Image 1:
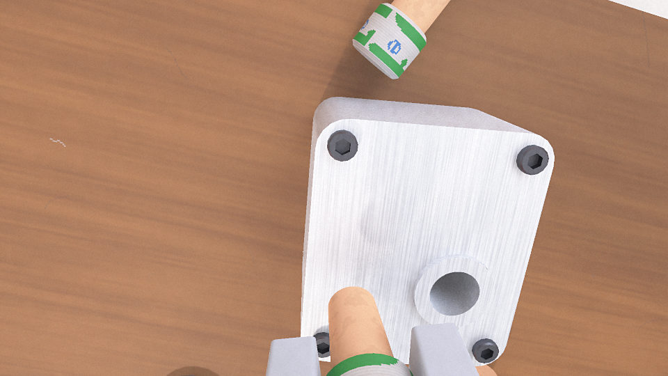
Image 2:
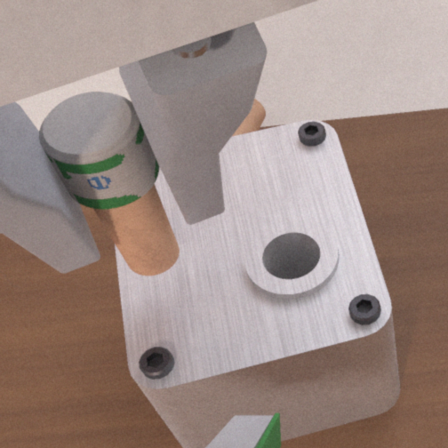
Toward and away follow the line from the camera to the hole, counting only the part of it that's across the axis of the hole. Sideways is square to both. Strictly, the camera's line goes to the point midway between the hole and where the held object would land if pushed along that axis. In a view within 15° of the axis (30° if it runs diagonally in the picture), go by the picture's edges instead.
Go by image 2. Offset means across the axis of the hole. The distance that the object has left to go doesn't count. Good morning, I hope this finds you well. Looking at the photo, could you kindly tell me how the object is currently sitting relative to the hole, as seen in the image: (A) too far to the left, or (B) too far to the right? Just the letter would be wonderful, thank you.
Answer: A
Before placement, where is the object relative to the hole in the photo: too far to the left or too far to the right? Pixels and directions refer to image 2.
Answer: It's too far to the left.
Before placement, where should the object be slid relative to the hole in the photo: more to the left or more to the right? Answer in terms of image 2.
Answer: It should be slid more to the right.
